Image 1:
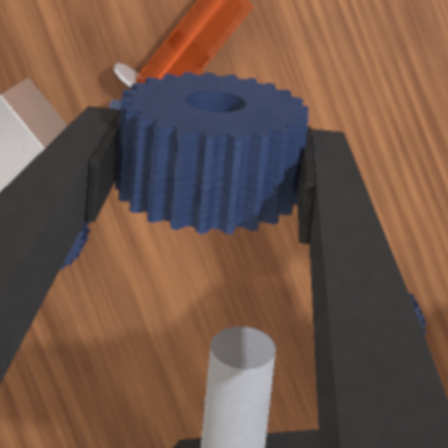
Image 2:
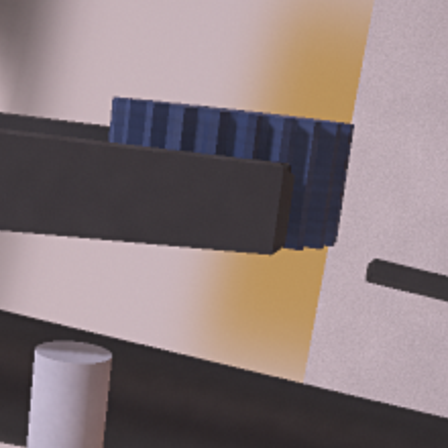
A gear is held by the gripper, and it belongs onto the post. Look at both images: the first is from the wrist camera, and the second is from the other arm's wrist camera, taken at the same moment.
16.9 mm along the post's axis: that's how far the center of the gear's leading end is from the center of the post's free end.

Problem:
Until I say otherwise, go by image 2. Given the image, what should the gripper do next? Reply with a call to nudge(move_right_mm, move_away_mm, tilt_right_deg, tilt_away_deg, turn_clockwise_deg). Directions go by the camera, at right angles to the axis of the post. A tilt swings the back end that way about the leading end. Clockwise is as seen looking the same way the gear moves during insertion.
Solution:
nudge(-16.9, -8.0, 0, 0, 0)
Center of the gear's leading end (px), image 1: [208, 187]
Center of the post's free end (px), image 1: [243, 347]
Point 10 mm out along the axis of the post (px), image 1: [249, 286]
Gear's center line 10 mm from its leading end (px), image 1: [213, 131]
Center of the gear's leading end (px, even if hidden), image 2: [218, 227]
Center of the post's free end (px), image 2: [73, 351]
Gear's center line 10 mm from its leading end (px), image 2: [227, 151]
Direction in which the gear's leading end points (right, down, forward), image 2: [-0.11, 0.97, 0.22]
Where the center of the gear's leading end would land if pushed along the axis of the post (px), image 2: [203, 349]
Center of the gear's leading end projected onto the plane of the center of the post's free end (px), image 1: [199, 279]
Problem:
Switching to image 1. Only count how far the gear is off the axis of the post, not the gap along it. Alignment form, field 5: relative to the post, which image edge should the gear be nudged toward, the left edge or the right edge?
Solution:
Right edge
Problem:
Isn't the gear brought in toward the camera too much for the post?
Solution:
No
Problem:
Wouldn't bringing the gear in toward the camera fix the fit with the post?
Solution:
Yes
